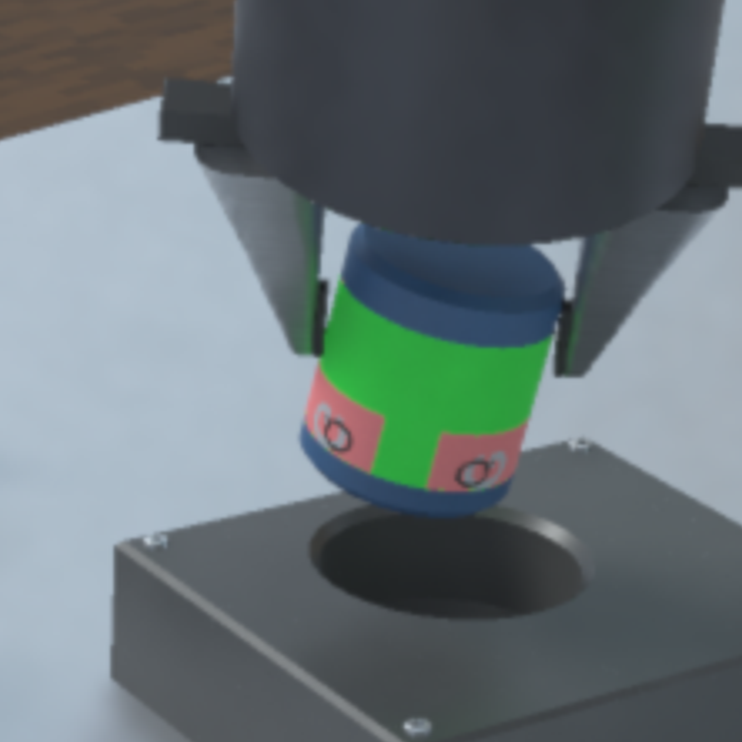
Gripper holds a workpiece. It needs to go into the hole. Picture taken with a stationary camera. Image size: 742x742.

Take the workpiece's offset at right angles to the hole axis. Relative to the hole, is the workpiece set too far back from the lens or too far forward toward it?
Too far forward toward the lens, 7 mm.

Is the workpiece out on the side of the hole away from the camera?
No

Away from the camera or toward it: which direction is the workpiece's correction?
Away from the camera.

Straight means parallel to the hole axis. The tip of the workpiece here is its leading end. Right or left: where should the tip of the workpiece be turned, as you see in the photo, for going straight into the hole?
right

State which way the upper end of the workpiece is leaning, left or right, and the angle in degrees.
Right, 10 degrees

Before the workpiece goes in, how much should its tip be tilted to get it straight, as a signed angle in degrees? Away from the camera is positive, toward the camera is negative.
-3°

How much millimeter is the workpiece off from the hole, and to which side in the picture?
10 mm to the left

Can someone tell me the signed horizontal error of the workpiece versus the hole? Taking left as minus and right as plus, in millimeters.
-10 mm
